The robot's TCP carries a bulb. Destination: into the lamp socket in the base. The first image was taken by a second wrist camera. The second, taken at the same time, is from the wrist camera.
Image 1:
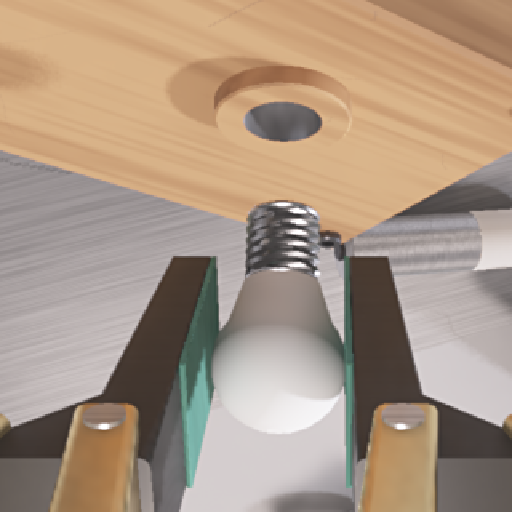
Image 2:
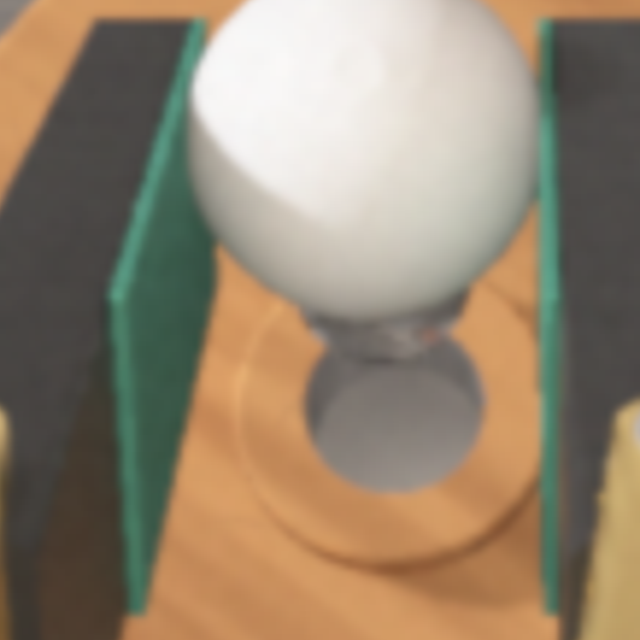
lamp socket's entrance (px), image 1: (282, 122)
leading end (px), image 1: (283, 215)
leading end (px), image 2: (381, 282)
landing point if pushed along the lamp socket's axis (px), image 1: (285, 134)
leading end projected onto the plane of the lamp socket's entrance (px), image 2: (391, 351)
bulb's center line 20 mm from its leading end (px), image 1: (280, 333)
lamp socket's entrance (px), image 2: (394, 404)
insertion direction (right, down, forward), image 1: [0.00, -0.92, 0.38]
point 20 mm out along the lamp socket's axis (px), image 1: (280, 234)
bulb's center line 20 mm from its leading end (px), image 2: (369, 170)
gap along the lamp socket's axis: 14.8 mm

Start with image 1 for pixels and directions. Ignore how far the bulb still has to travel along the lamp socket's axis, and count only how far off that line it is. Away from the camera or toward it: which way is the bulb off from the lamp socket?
away

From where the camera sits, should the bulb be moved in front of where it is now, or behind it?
in front
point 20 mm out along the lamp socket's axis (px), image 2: (380, 312)
